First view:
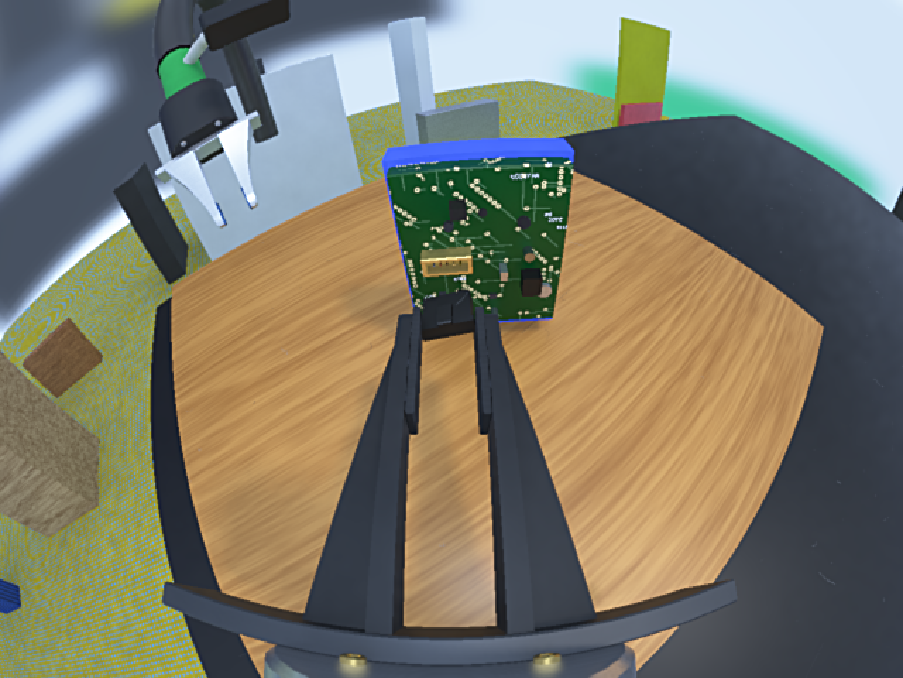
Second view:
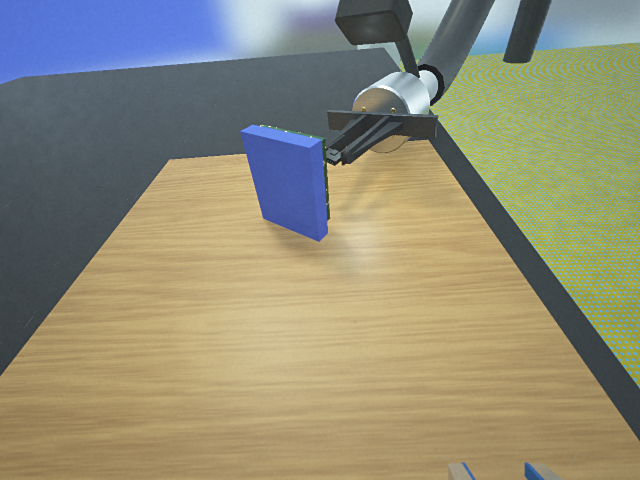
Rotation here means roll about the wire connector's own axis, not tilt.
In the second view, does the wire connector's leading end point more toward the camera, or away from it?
Toward

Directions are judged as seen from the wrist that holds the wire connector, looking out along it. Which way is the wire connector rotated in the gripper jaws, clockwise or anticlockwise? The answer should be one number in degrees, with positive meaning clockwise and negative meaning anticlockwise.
-16

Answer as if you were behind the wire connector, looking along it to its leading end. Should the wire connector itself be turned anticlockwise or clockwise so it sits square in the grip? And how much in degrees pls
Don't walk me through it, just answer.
16° clockwise

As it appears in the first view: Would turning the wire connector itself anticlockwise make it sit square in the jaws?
No

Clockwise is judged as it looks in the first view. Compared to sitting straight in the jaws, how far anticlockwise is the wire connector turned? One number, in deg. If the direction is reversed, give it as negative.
16
